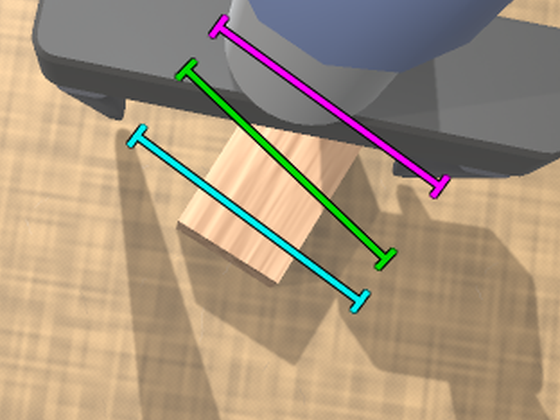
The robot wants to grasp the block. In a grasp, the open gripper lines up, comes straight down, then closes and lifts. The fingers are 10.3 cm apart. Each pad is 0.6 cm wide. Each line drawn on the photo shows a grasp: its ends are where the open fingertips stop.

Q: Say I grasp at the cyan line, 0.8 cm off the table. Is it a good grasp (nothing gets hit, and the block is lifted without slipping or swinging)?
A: Yes.
